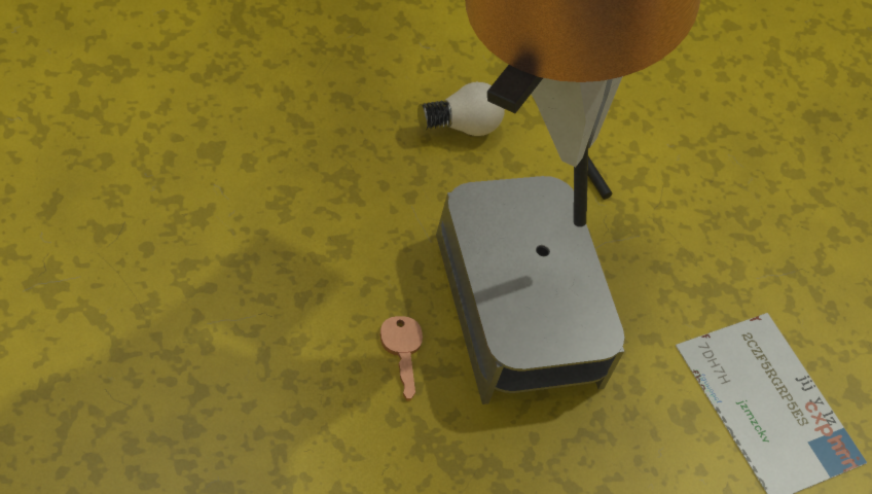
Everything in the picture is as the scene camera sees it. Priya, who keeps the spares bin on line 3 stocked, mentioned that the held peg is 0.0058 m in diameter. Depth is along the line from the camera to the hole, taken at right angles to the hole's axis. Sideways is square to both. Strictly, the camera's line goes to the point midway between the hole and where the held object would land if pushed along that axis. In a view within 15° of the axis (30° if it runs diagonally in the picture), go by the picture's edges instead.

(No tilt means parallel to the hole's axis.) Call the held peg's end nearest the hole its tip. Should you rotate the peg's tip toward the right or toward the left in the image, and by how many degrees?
Toward the left, 12°
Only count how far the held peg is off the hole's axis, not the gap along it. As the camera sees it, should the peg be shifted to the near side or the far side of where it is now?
the far side
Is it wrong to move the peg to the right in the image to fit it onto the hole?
Yes
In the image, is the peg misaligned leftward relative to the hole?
No
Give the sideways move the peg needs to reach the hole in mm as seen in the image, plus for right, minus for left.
-10 mm
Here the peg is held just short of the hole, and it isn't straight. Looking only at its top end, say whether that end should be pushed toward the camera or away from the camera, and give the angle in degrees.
Away from the camera, 6°
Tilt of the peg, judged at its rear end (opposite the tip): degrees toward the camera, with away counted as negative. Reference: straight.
6°
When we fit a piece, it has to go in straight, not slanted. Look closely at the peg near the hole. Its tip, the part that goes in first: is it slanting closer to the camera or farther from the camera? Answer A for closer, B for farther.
B
